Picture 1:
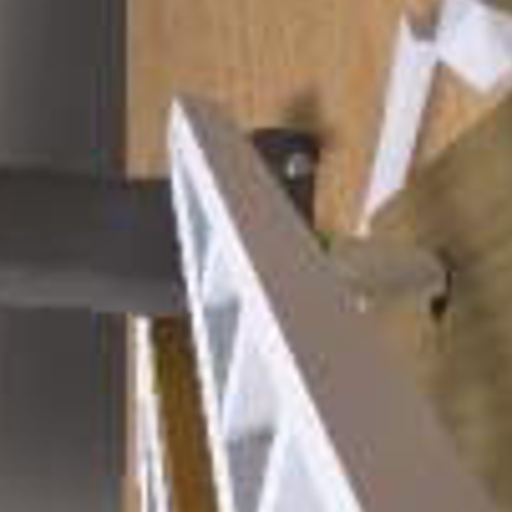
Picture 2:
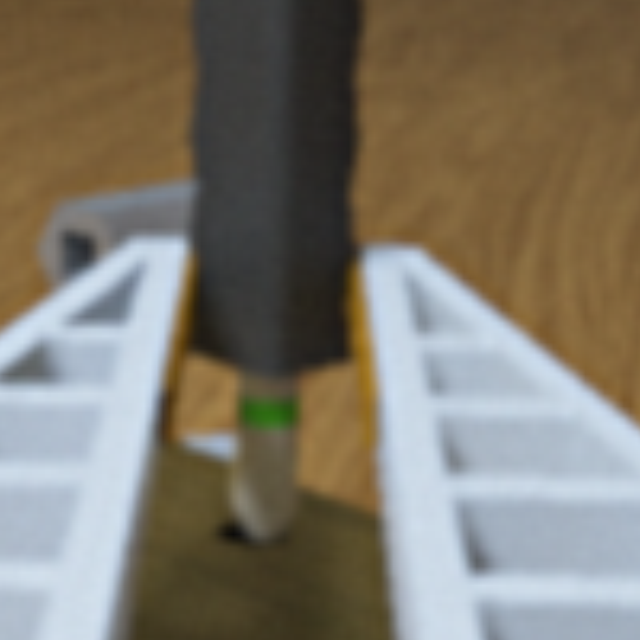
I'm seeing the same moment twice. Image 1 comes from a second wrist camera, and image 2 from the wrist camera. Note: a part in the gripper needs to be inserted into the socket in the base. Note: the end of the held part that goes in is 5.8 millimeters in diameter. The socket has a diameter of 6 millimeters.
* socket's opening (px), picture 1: (440, 285)
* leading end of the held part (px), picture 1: (442, 276)
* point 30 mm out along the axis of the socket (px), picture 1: (109, 250)
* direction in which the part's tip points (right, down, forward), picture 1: [1.00, 0.10, 0.01]
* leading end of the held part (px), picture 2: (265, 533)
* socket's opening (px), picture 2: (250, 532)
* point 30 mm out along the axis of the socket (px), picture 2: (260, 207)
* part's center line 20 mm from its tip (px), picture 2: (270, 319)
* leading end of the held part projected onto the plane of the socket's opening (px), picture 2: (265, 535)
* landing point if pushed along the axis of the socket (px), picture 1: (444, 276)
